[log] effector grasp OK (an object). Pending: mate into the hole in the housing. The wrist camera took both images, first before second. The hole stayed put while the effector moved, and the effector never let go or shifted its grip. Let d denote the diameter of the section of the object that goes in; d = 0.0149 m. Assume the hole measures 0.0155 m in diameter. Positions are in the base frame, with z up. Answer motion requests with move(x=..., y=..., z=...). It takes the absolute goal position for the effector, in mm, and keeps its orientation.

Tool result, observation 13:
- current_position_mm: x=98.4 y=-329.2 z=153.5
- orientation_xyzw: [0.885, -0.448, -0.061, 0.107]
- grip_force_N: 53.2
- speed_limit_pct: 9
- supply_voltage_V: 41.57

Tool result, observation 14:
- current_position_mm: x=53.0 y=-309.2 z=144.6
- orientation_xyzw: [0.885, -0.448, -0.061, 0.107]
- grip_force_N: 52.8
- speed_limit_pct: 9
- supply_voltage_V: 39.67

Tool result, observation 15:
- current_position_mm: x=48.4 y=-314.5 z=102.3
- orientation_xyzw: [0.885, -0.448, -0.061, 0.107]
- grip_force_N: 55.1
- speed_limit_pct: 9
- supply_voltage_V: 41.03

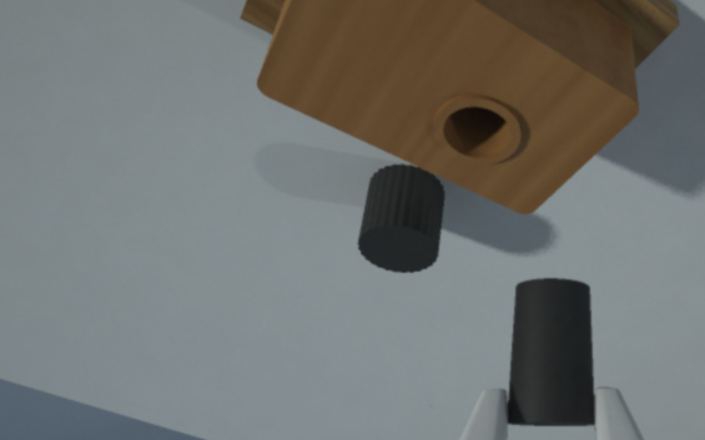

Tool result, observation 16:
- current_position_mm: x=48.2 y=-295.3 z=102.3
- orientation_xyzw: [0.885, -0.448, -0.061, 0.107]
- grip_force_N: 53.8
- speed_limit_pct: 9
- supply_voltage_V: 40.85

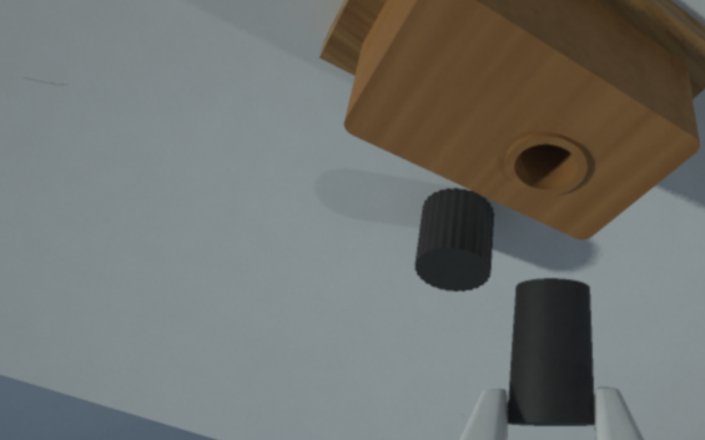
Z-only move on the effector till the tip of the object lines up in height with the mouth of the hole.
move(x=48.2, y=-295.3, z=56.5)

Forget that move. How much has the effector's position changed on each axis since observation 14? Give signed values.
x=-4.8 y=13.9 z=-42.3

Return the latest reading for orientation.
[0.885, -0.448, -0.061, 0.107]

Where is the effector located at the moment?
x=48.2 y=-295.3 z=102.3

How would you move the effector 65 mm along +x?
move(x=113.2, y=-295.3, z=102.3)
